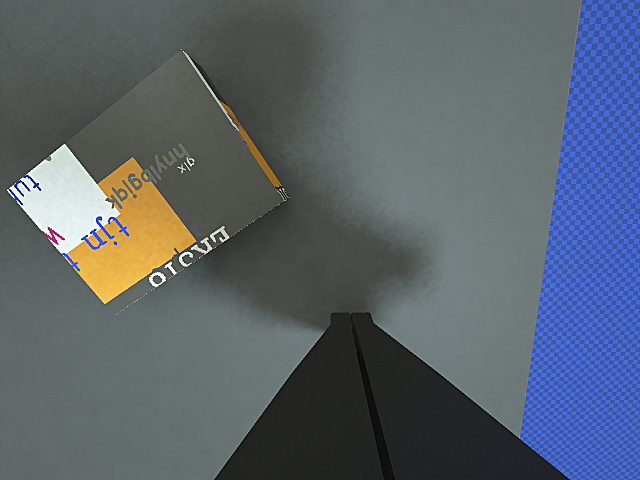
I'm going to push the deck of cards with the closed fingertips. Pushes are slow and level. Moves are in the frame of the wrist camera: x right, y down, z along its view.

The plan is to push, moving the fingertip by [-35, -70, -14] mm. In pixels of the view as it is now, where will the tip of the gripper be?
[264, 164]

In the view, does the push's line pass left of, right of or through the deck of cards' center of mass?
Right of it

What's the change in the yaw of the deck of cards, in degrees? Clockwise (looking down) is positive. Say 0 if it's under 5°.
-25

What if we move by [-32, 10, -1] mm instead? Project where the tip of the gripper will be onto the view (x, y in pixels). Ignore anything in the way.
[277, 356]
